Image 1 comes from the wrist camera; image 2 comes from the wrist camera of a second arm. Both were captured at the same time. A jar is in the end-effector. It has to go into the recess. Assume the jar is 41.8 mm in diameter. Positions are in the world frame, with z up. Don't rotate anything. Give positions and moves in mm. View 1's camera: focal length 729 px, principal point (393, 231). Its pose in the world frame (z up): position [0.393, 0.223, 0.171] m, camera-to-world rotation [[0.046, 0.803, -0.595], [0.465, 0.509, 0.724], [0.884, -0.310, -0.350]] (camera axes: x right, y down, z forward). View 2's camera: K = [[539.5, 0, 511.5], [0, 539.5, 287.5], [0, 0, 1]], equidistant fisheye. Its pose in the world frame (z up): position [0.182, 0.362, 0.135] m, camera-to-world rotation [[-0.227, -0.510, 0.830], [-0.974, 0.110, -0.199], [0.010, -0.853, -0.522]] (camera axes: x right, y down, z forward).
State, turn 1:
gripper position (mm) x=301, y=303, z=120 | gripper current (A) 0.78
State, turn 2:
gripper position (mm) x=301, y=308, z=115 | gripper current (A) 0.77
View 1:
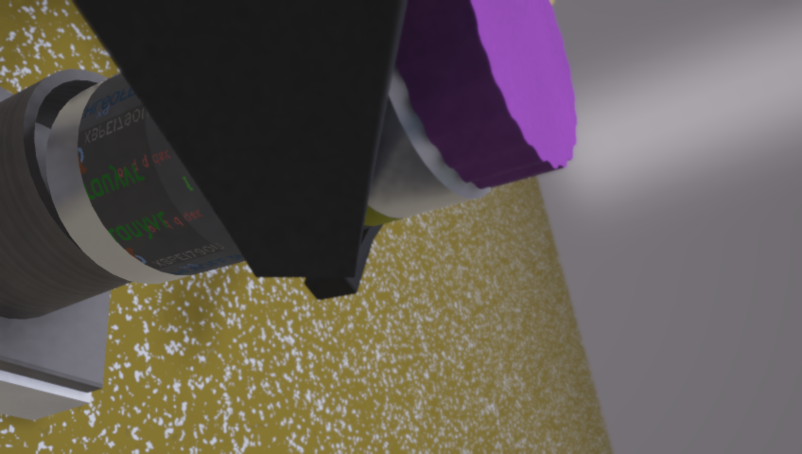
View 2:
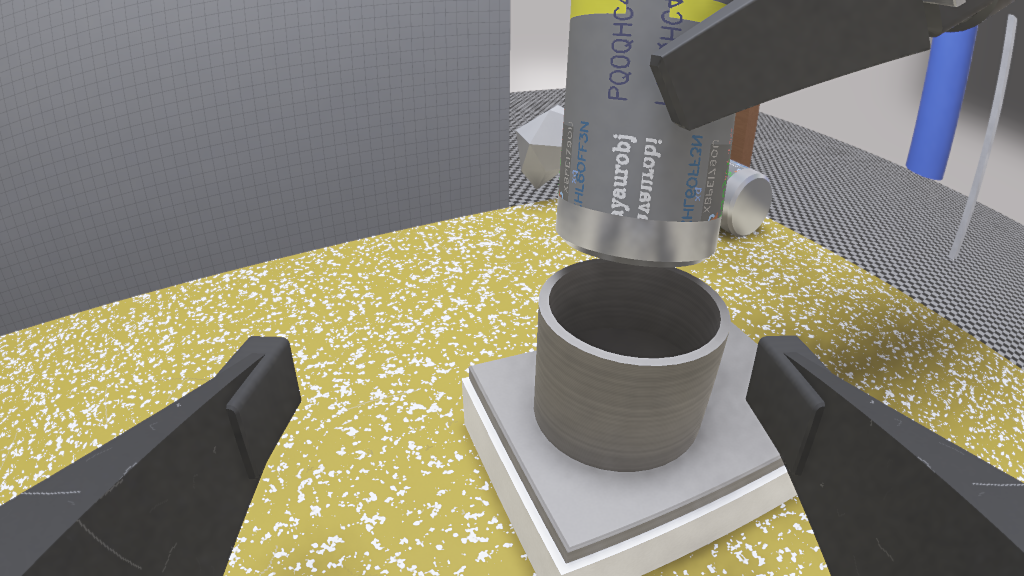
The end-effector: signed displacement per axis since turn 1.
x=0, y=5, z=-5
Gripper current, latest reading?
0.77 A
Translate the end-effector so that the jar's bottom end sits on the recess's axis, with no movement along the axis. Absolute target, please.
x=290, y=312, z=115
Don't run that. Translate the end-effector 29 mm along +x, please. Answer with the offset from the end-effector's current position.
x=29, y=0, z=0
